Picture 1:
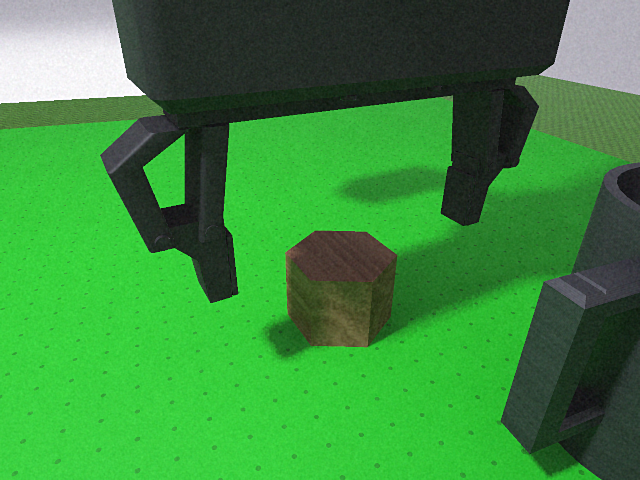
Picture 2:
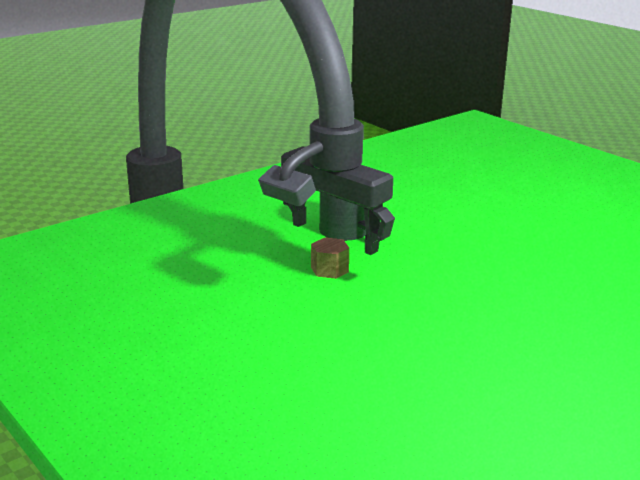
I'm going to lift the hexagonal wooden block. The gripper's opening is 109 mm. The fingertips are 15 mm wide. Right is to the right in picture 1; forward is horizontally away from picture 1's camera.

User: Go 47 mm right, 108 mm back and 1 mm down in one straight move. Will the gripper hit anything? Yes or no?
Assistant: Yes
